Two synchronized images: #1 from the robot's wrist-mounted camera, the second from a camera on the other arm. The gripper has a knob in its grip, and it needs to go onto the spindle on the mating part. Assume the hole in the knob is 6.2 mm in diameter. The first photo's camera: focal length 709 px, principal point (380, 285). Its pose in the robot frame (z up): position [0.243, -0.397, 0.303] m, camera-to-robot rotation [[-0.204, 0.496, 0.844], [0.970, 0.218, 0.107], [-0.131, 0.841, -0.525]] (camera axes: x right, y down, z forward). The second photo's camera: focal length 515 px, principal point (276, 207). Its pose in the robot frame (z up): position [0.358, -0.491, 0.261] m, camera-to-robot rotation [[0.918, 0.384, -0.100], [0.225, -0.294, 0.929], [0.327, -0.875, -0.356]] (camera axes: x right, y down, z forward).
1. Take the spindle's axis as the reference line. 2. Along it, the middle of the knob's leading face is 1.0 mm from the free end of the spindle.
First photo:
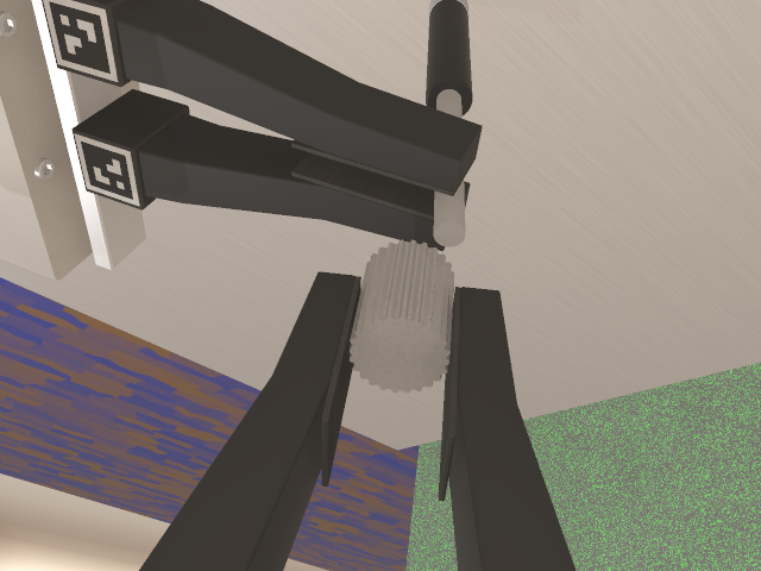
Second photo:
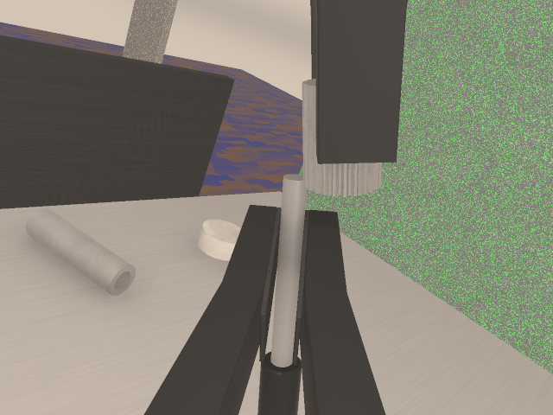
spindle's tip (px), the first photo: (449, 234)
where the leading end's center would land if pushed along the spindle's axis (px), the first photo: (409, 274)
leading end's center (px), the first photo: (409, 277)
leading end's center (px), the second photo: (342, 183)
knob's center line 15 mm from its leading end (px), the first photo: (402, 327)
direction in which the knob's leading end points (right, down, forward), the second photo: [0.03, 0.93, 0.36]

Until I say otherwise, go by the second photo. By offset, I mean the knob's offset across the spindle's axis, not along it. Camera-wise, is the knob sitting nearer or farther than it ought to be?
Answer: nearer

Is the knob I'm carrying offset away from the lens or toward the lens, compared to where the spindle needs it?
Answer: It's offset toward the lens.
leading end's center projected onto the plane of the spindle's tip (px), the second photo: (341, 187)

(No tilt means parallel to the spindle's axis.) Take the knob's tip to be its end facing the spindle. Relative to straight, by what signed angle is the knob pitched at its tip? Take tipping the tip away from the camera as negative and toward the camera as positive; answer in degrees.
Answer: -3°
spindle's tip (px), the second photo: (295, 177)
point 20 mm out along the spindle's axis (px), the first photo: (449, 309)

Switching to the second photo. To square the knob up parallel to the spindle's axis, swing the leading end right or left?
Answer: left

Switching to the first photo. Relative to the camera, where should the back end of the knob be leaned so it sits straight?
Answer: Away from the camera
